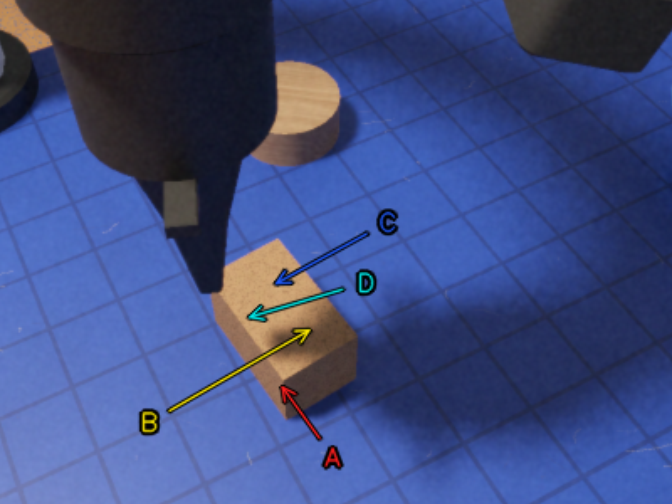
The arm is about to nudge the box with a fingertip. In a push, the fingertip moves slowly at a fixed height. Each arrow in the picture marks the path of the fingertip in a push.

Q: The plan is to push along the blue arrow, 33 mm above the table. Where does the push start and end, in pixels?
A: From (367, 233) to (276, 283)

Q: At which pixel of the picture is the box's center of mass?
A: (282, 327)

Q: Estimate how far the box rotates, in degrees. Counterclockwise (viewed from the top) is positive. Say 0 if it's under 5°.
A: 22
